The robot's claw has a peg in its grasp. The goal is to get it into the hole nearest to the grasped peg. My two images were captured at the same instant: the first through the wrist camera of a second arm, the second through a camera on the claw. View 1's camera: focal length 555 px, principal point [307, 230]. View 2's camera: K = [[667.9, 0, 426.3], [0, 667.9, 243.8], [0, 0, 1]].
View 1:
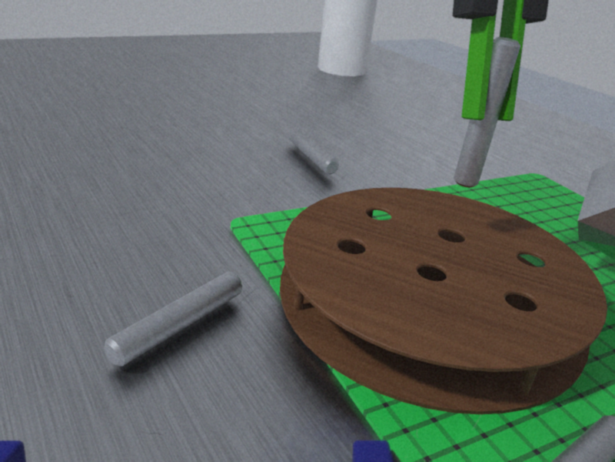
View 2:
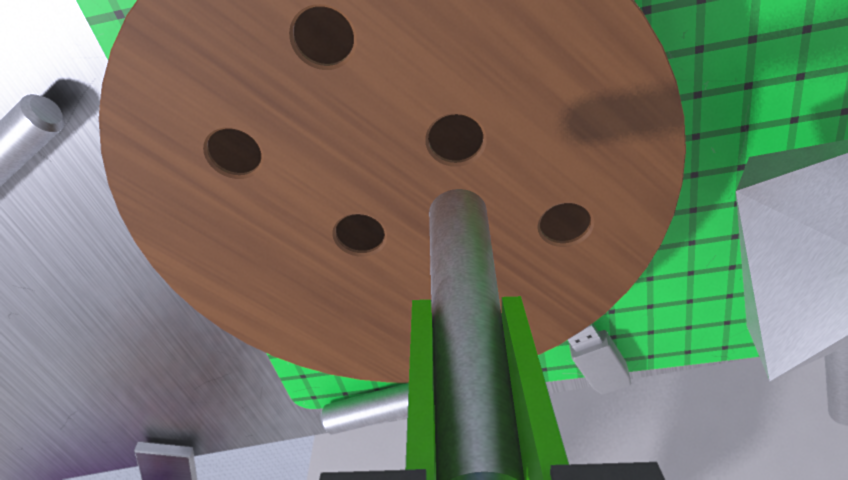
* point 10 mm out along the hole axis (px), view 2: [456, 158]
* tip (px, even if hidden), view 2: [457, 208]
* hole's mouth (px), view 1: [452, 234]
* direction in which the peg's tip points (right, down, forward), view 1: [-0.13, 0.86, 0.49]

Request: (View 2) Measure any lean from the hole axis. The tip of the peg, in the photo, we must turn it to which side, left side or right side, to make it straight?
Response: right

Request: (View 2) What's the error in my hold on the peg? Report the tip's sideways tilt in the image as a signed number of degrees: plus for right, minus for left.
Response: -2°
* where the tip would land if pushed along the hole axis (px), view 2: [456, 139]
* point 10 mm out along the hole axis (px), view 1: [455, 220]
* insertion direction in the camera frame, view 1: [-0.09, 0.86, 0.50]
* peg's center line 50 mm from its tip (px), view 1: [489, 98]
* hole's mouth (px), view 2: [455, 140]
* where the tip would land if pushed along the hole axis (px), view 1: [451, 234]
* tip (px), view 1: [465, 183]
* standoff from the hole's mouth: 34.2 mm
